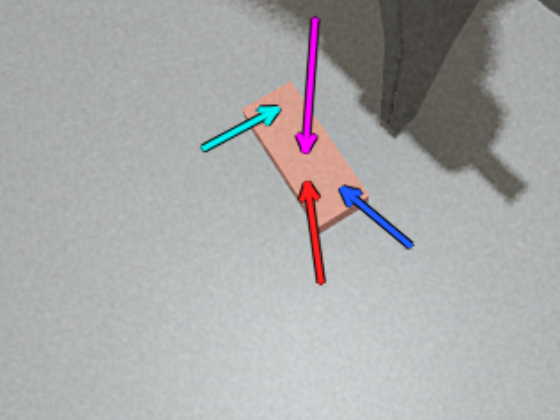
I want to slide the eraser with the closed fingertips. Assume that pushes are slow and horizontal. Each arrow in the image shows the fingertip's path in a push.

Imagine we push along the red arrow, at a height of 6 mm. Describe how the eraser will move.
It slides along with almost no turn.
